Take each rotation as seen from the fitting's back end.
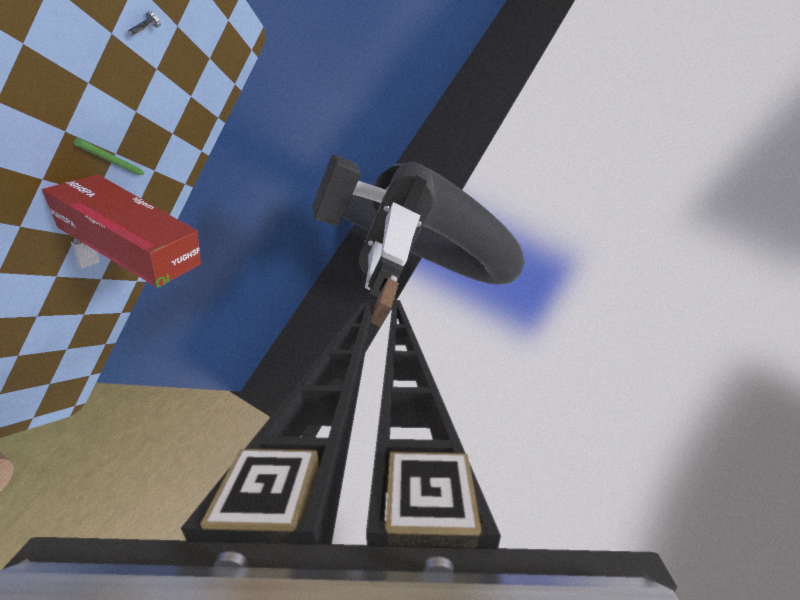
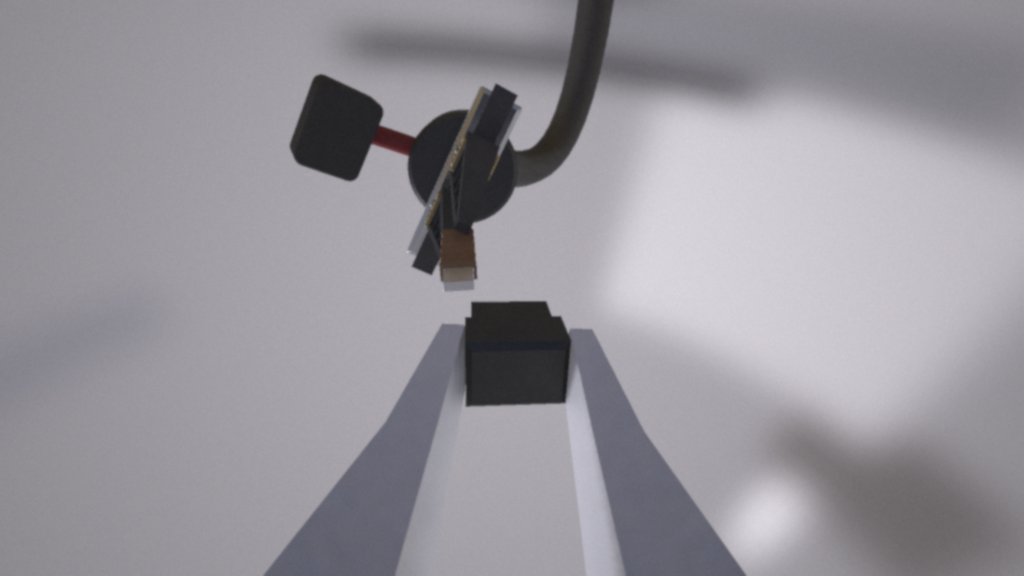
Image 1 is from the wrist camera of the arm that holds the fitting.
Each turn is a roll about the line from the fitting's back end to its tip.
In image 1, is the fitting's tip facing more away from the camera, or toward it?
away
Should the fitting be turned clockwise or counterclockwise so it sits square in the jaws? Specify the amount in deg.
29 deg counterclockwise
